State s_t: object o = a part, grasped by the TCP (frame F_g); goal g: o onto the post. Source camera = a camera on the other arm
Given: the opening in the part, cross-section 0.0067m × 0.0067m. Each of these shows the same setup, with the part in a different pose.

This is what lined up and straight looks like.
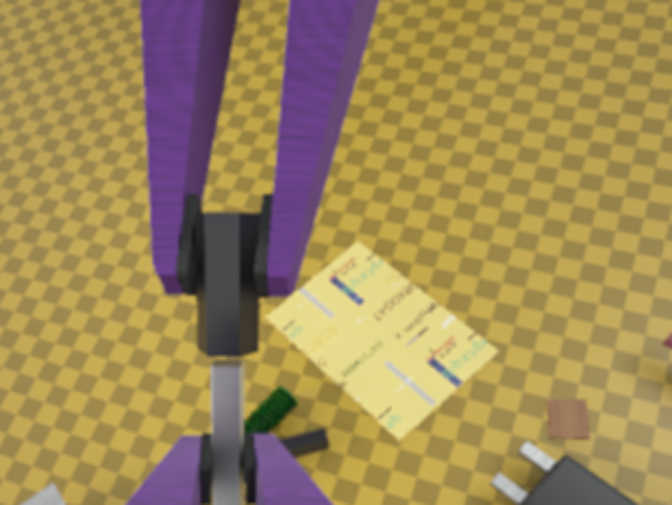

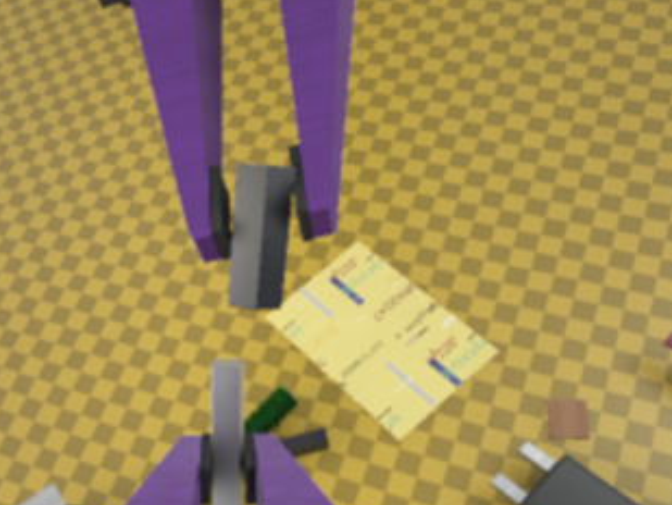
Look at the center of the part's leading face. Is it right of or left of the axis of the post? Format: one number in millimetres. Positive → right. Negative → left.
6
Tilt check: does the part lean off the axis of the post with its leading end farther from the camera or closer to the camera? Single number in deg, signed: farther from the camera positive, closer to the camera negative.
0
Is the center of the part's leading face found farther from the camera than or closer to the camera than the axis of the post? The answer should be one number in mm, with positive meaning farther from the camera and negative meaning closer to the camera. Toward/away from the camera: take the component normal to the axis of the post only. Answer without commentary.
7
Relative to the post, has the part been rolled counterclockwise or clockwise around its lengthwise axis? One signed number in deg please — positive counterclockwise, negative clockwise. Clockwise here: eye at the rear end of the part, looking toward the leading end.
-20

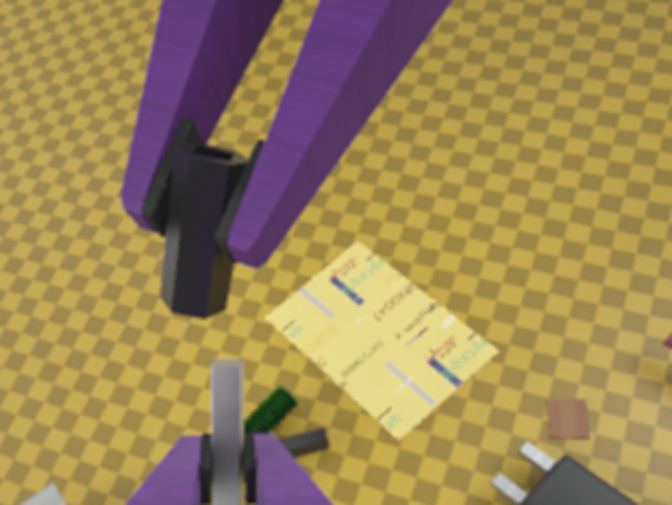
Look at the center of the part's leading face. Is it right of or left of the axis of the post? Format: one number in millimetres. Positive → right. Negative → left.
-7
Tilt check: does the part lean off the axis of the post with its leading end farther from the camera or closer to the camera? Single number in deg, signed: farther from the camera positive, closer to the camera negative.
16
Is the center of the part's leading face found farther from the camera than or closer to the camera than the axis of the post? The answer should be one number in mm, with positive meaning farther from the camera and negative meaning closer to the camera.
-6
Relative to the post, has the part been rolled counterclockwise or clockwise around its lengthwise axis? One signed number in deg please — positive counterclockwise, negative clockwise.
5

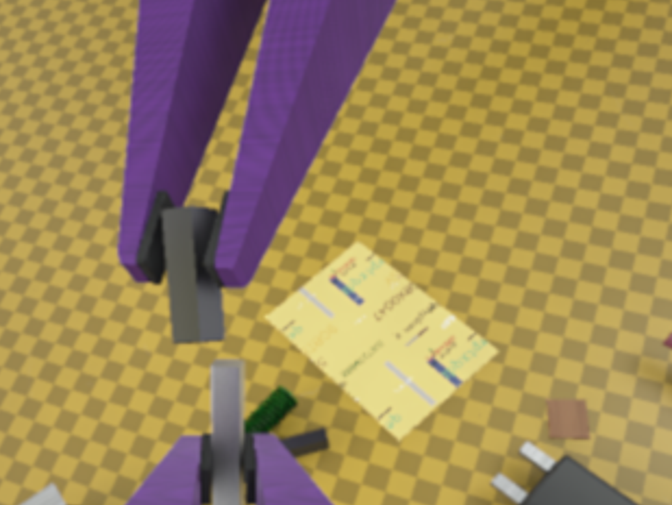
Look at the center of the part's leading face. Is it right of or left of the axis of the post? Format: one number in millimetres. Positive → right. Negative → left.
-6
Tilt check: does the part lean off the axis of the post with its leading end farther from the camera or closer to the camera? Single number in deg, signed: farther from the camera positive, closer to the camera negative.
-11
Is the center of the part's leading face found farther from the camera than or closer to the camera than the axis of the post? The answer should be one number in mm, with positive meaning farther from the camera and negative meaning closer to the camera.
7
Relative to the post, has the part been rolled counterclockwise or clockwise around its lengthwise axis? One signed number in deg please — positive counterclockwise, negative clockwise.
-12

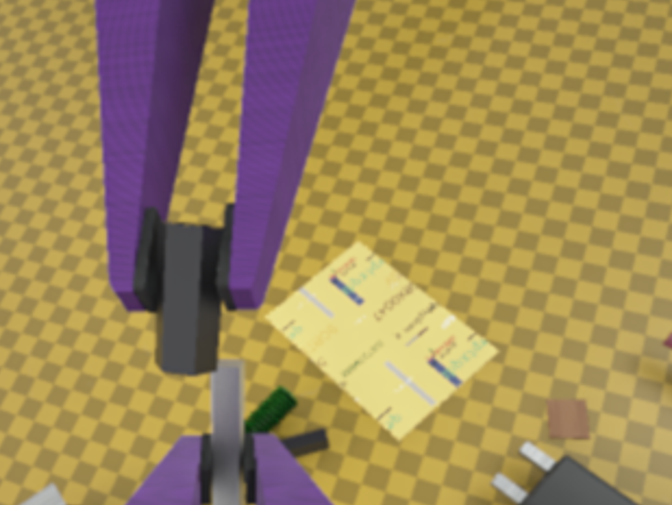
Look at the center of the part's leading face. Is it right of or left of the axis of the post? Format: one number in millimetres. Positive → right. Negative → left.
-9
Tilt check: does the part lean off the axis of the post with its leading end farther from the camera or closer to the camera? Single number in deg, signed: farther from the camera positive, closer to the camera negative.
0
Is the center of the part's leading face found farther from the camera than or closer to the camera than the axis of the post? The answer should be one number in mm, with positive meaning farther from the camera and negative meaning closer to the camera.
-6
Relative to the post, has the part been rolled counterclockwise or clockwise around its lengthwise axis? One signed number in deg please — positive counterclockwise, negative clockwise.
-2

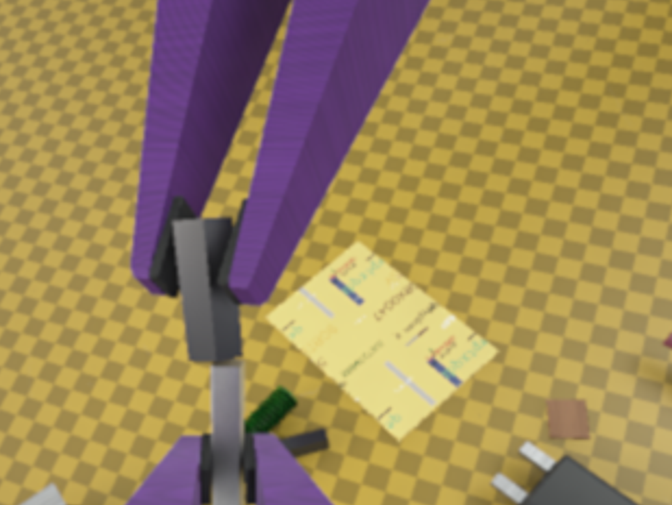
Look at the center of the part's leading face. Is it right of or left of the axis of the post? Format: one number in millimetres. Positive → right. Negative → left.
-3
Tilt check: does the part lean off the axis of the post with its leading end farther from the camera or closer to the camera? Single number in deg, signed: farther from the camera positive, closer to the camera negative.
-1
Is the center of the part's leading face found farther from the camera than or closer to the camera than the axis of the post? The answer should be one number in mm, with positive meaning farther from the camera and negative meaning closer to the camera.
0
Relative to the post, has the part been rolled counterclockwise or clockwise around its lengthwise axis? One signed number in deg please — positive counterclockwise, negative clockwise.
-17

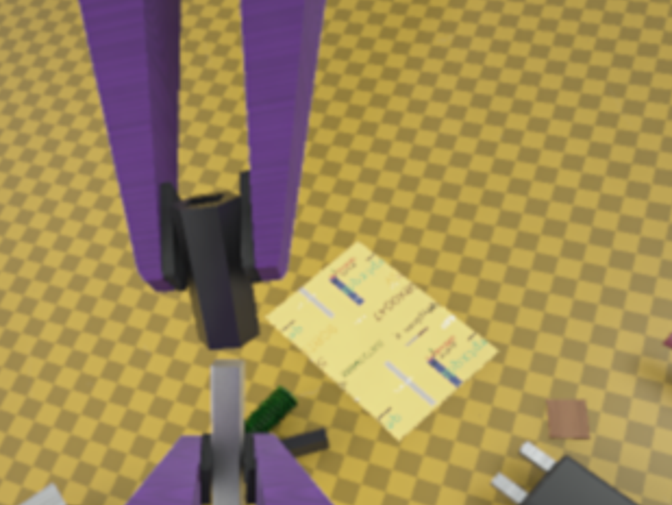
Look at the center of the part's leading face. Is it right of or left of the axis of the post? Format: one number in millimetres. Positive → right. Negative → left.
0
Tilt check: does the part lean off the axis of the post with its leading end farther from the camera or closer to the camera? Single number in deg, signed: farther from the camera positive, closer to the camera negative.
12
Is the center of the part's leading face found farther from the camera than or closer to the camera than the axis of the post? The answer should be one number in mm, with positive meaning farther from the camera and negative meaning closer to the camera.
-1
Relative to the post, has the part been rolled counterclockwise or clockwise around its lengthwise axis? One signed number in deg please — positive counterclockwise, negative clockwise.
0

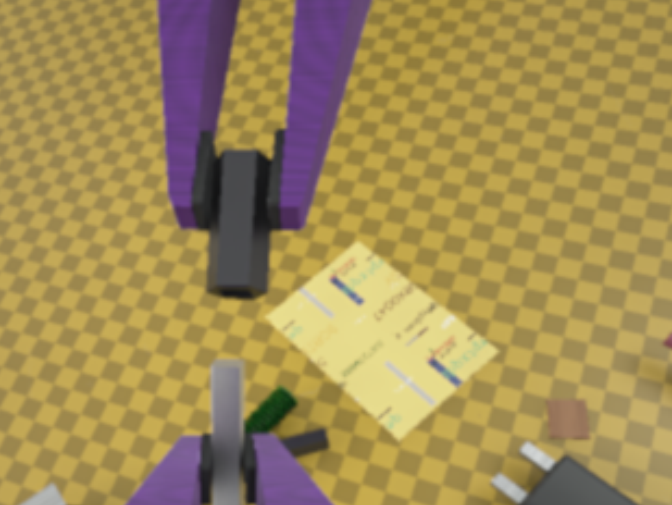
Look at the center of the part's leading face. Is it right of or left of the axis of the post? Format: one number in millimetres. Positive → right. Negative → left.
2
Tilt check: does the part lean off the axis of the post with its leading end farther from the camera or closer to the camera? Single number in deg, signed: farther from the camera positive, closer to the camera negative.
-22
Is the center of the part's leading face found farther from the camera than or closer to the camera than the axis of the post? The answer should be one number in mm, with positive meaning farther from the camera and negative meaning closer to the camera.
3
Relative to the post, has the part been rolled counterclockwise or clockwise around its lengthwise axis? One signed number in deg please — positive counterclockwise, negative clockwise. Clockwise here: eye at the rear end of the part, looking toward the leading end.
0
